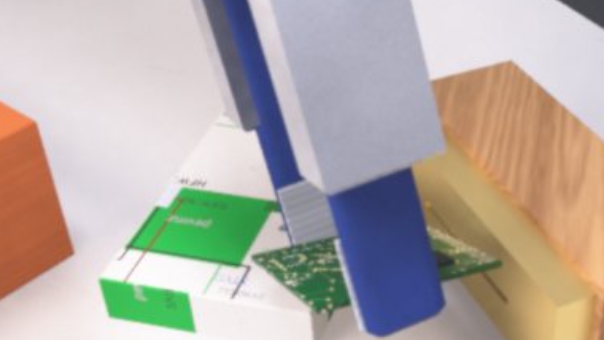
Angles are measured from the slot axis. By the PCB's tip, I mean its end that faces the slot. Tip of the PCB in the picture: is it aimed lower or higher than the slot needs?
lower
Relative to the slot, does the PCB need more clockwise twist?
Yes.
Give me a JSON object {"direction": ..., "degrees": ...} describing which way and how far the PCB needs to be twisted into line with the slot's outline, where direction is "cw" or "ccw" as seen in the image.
{"direction": "cw", "degrees": 21}
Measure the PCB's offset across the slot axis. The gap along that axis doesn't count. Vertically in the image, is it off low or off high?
High
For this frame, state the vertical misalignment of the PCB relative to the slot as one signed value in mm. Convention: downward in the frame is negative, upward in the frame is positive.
+3 mm
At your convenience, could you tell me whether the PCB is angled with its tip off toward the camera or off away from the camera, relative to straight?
Away
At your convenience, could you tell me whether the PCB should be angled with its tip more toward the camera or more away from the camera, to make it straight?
Toward
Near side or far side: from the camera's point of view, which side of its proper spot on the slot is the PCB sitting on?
Near side
